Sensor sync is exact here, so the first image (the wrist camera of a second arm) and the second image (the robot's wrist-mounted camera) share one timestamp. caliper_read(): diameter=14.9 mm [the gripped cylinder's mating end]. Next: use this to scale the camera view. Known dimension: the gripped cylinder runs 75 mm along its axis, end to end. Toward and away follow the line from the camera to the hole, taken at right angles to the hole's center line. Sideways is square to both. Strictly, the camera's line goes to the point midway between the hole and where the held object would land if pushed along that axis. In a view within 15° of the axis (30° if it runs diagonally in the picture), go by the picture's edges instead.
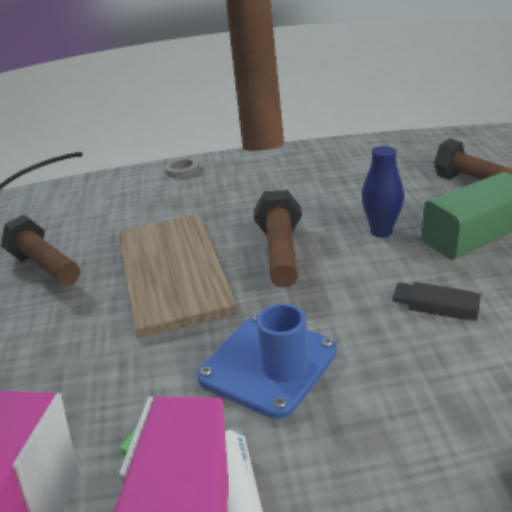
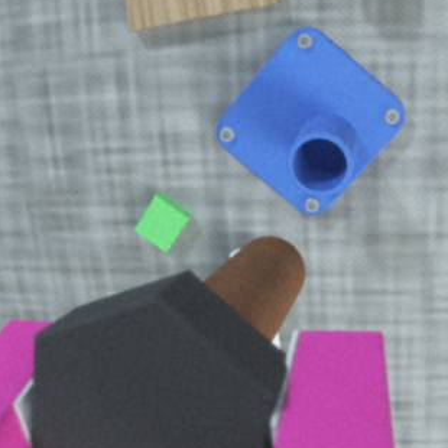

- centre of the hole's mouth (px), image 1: (281, 318)
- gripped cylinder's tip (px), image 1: (263, 146)
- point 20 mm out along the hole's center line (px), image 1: (278, 281)
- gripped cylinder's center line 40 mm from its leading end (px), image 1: (251, 34)
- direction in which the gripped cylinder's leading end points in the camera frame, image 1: [0.09, 0.88, 0.46]
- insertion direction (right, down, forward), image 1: [0.05, 0.78, 0.63]
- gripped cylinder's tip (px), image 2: (269, 271)
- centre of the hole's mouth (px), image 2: (319, 165)
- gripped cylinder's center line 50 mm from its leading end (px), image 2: (203, 354)
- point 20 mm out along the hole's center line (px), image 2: (311, 184)
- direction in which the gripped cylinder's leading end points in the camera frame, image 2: [0.00, -0.16, 0.99]
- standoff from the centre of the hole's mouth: 80.1 mm
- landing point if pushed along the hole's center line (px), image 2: (314, 165)
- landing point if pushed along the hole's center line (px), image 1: (277, 319)

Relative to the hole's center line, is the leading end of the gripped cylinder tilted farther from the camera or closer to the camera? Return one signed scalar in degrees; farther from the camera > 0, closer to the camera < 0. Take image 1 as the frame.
-11

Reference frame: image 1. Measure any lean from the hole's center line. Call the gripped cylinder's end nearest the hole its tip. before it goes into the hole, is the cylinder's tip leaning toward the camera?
yes

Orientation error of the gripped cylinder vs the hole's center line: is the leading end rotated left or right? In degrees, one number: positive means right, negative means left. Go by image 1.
1
